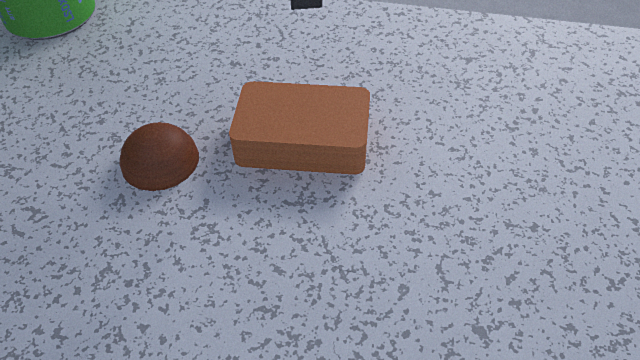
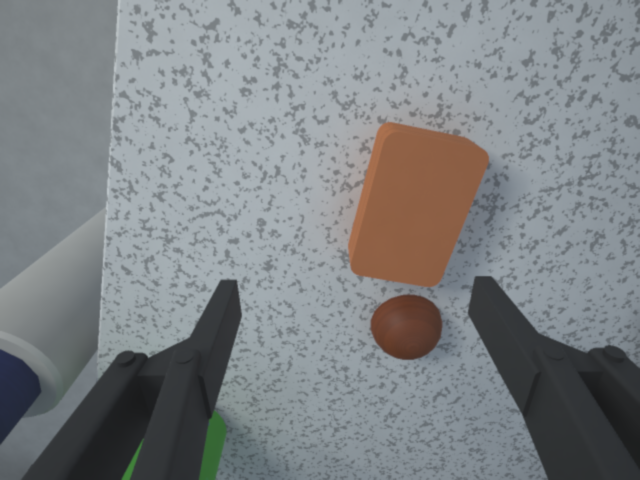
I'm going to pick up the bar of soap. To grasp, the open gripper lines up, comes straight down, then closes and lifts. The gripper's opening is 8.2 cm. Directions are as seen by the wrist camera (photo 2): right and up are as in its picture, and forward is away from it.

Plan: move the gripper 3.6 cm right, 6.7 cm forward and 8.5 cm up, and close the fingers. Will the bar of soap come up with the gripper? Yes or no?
No

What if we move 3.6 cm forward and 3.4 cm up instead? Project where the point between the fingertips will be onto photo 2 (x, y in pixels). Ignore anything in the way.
[347, 209]

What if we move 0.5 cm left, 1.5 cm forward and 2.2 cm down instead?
[338, 346]
